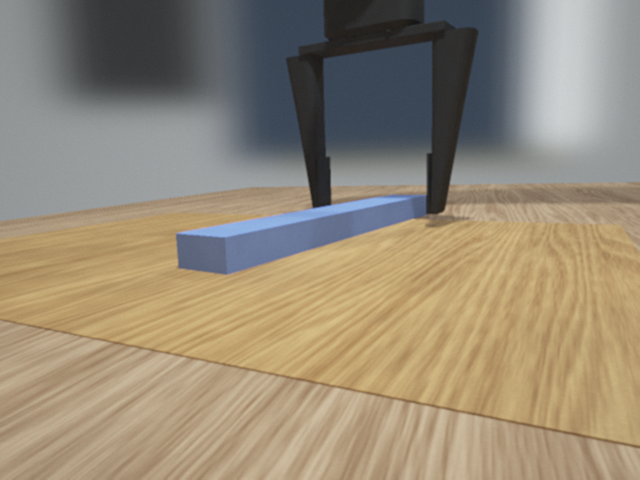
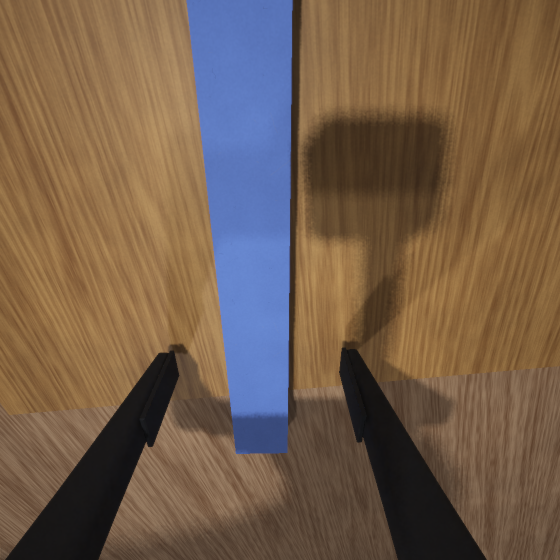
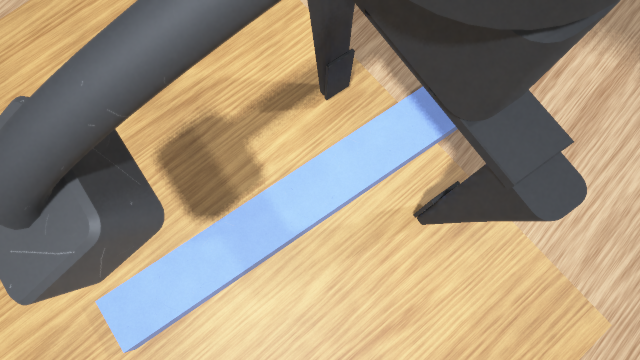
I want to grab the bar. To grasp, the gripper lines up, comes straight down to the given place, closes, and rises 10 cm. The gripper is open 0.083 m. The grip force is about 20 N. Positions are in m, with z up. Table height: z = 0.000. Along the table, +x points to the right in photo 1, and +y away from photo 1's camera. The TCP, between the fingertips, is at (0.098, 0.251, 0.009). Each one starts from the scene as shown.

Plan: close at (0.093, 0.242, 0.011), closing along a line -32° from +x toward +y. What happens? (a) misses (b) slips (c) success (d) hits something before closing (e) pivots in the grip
c

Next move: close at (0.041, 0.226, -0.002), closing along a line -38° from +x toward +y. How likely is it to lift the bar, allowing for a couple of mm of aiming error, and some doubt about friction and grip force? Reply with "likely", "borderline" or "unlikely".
unlikely

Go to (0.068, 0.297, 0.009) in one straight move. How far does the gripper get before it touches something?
About 0.030 m

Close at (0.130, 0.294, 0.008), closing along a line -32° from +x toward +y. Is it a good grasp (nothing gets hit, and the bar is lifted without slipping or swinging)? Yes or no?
Yes

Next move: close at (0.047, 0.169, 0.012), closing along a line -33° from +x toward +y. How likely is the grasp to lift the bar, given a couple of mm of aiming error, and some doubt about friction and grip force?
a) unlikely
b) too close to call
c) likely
c

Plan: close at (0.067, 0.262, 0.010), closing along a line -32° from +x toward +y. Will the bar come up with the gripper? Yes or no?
No

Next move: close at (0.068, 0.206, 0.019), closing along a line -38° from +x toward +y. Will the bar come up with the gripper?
No

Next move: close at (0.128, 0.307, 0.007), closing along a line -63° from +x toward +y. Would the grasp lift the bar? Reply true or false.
false

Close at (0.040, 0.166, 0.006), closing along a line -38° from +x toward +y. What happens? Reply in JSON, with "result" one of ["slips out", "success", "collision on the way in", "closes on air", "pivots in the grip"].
{"result": "success"}

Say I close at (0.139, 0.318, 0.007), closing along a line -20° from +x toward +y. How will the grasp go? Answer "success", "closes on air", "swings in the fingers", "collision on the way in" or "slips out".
closes on air

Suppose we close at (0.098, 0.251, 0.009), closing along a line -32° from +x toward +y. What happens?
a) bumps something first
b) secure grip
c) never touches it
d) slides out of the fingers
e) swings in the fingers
b

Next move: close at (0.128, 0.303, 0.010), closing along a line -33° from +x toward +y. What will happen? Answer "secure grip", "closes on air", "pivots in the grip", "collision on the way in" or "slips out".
secure grip

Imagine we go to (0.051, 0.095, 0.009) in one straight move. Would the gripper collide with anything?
Yes
